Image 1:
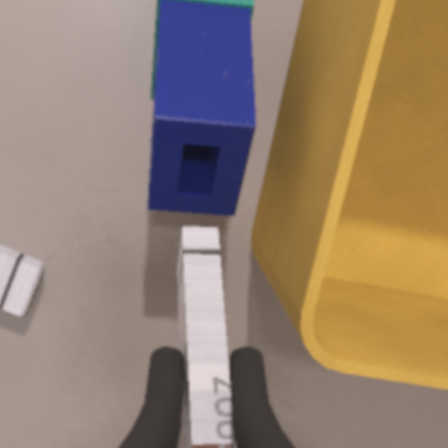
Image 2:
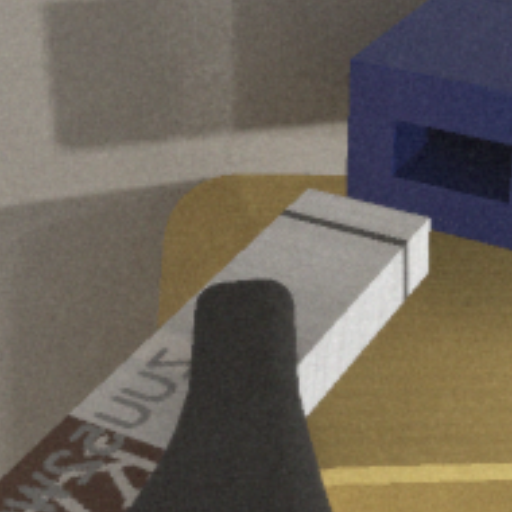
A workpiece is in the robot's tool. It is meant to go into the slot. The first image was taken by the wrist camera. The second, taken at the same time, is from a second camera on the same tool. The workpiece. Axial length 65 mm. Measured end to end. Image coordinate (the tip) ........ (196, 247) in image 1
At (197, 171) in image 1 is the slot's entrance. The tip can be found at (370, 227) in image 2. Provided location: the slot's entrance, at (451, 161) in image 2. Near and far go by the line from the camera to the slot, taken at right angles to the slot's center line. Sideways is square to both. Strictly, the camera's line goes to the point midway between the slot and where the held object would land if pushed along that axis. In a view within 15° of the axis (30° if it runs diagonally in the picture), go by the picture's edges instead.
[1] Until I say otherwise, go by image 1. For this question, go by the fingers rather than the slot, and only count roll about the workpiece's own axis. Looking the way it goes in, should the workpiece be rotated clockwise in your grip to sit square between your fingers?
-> No
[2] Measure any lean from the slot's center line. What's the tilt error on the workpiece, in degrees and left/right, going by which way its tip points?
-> 3° left
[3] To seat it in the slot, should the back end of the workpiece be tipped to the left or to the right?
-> left
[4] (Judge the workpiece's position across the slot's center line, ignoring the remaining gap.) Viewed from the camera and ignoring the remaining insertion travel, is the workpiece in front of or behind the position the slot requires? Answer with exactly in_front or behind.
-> behind
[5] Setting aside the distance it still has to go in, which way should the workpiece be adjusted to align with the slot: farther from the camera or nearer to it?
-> Nearer
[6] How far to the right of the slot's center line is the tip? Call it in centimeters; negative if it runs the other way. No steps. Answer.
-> -0.02
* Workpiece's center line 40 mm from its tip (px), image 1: (205, 415)
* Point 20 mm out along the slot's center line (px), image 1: (197, 238)
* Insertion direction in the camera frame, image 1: [0.00, -0.85, 0.53]
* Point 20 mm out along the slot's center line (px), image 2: (386, 226)
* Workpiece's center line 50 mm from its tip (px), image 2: (133, 476)
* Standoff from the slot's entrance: 2.11 cm
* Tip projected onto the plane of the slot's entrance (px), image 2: (439, 158)
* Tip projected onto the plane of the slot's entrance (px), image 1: (197, 176)
